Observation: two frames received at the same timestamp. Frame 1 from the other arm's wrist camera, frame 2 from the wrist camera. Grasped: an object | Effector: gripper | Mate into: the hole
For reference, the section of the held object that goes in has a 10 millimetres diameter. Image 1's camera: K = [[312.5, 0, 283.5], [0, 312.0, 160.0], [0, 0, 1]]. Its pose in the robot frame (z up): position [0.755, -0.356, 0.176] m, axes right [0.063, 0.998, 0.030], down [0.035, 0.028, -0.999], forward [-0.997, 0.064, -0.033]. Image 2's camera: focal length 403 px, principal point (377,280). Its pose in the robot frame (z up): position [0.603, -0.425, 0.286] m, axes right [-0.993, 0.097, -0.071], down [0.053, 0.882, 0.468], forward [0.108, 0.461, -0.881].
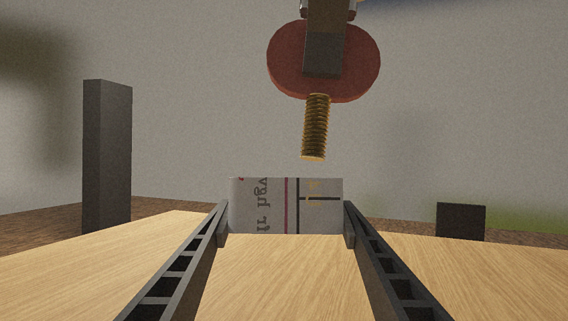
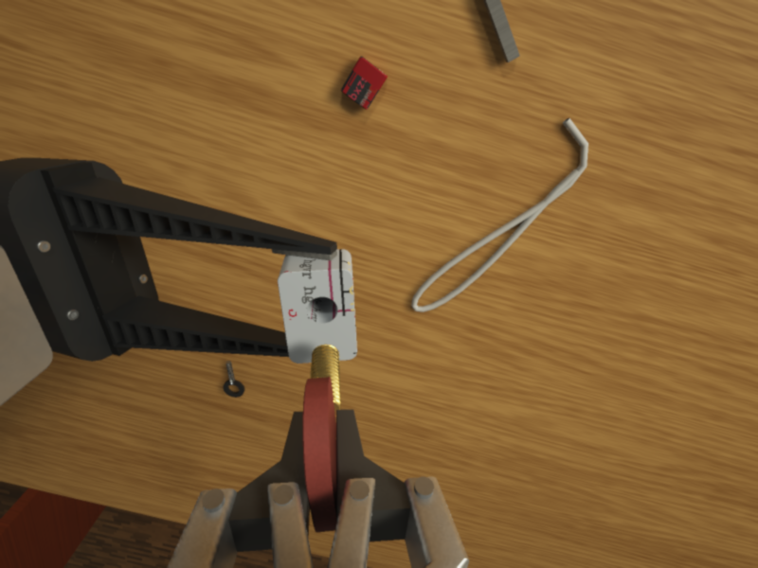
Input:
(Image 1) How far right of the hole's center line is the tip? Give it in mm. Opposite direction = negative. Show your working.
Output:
Tip at (312,159), hole at (276,179)
Gap along the axis ≈ 7.8 mm
Pushed straight in, it lands at (312,180)
Its miss has a component of 36.0 px right
Scale that way ≈ 2.67 px/mm
Offset = 36.0 / 2.67 = 13.5 mm
=> 13.5
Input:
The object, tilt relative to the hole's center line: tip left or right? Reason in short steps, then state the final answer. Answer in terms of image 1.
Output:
Tip at (312,159)
30 mm back along its center line: (320,83)
If it were straight, that would be at (312,83)
The difference has a component of 8.1 px right
At about 2.57 px/mm, that's 8.1 / 2.57 = 3.2 mm
Its tail end leans asin(3.2 / 30) = 6° that way, so its tip points left
=> Left
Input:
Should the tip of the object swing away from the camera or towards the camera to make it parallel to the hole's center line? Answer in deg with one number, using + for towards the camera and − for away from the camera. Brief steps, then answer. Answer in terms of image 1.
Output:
Tip at (312,159)
30 mm back along its center line: (320,83)
If it were straight, that would be at (312,83)
The difference has a component of 0.3 px away from the camera
At about 0.96 px/mm, that's 0.3 / 0.96 = 0.3 mm
Its tail end leans asin(0.3 / 30) = 1° that way, so its tip points towards the camera
=> -1
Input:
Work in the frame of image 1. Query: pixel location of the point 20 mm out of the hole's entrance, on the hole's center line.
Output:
(276,127)
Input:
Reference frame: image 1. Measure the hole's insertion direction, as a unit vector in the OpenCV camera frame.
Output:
[-0.01, 0.99, -0.13]
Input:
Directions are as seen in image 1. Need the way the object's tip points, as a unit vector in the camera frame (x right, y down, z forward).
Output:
[-0.11, 0.98, -0.13]
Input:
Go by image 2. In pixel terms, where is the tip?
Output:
(325,354)
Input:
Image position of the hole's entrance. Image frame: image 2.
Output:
(322,310)
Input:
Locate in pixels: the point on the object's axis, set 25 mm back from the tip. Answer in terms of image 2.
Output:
(324,410)
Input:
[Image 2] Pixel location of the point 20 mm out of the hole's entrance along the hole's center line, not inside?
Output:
(320,342)
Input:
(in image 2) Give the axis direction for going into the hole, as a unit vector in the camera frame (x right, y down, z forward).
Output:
[-0.09, -0.44, 0.89]
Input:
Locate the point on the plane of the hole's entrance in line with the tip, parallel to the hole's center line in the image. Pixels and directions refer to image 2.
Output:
(326,341)
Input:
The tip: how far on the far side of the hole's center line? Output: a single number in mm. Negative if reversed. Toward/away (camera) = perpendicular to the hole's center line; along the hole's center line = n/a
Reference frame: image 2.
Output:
13.3
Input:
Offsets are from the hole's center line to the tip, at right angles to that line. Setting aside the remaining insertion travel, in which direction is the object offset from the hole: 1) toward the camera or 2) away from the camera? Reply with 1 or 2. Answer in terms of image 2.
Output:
2
